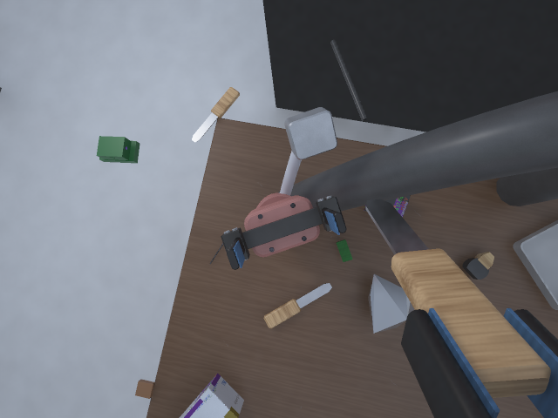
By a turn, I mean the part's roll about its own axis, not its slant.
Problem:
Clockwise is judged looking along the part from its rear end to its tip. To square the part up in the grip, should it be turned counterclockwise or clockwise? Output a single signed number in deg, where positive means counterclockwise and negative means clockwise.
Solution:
-7
